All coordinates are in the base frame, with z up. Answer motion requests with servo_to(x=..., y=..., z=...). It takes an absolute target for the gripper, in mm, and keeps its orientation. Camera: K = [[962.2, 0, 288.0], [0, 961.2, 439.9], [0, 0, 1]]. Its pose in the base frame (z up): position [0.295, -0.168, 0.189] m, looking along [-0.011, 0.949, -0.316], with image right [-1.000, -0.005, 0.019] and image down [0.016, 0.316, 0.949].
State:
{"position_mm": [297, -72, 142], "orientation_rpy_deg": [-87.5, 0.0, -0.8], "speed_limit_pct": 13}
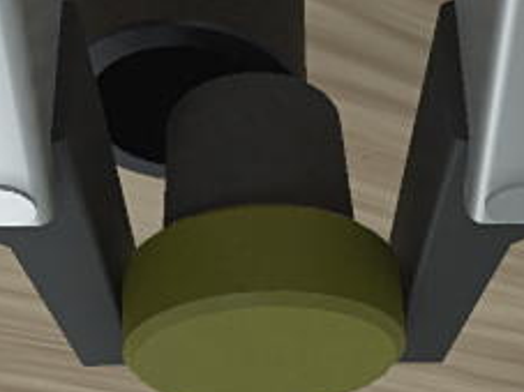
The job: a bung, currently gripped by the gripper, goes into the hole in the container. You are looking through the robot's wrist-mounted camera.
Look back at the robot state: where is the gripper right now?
[297, -72, 142]
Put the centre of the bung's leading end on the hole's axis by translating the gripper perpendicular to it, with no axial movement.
servo_to(x=305, y=-72, z=142)
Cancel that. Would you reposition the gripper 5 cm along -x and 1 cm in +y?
servo_to(x=247, y=-62, z=142)
